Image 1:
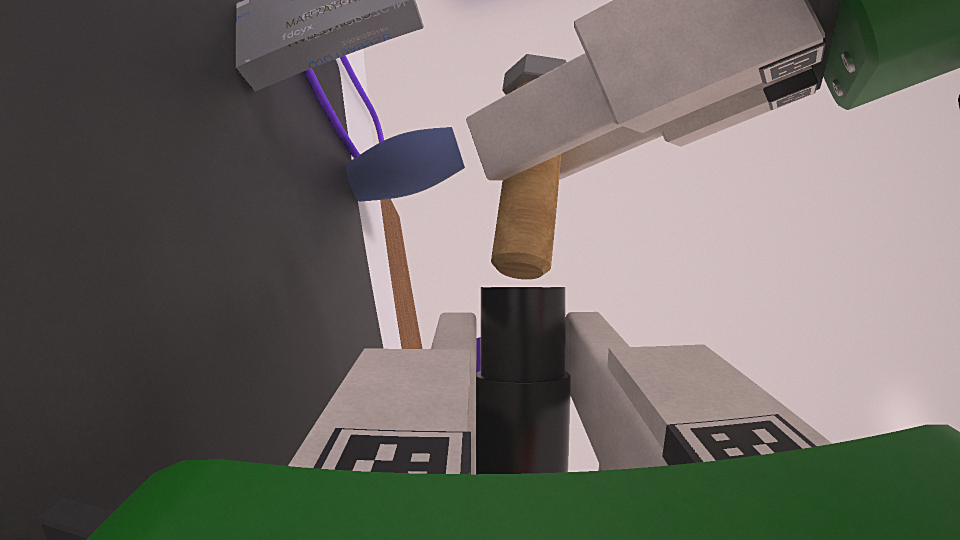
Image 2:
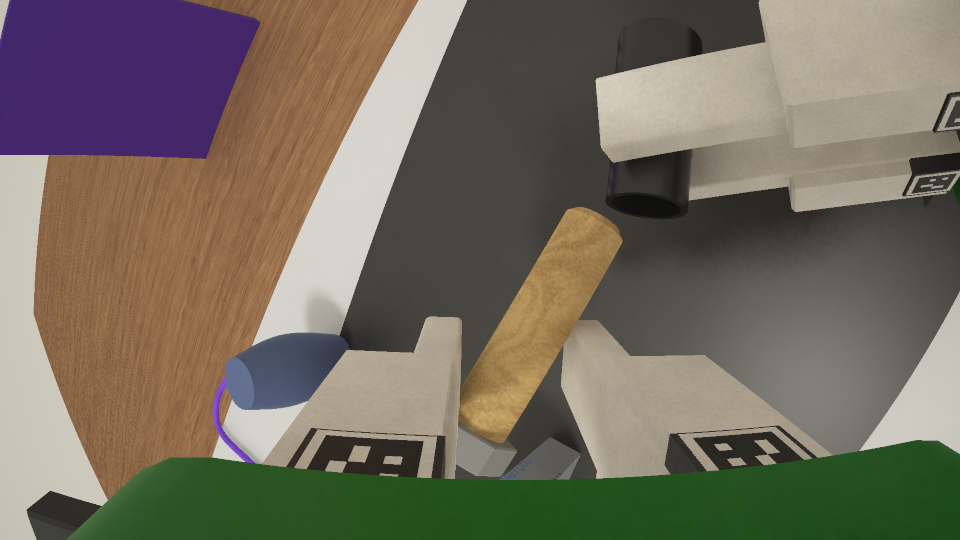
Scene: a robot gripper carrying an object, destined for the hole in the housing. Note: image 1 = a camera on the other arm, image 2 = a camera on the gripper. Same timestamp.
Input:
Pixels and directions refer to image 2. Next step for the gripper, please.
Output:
Swing the object's back end 21° right, pivoting on its tip. Move the object 12.2 mm right and 4.1 mm closer to the camera. Then guide it straight in.
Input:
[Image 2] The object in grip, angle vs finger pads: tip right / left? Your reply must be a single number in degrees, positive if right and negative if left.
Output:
30
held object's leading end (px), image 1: (520, 271)
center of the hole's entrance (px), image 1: (523, 287)
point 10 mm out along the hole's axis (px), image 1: (523, 248)
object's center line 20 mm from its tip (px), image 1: (527, 208)
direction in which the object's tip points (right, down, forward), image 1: [-0.14, 0.93, -0.35]
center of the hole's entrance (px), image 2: (646, 206)
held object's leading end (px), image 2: (597, 220)
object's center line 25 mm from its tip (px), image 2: (550, 301)
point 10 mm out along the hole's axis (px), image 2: (641, 244)
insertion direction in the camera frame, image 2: [0.18, -0.97, 0.13]
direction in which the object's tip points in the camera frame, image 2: [0.52, -0.85, 0.06]
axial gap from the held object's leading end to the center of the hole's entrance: 4.4 mm
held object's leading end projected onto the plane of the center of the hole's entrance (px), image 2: (600, 204)
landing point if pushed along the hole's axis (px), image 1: (520, 286)
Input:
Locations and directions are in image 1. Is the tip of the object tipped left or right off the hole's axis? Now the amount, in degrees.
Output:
7° left
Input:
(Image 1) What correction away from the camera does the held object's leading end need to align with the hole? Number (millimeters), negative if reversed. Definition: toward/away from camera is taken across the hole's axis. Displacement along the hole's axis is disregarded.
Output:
-12.9
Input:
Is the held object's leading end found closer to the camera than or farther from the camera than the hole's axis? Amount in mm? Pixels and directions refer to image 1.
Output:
12.9 mm farther
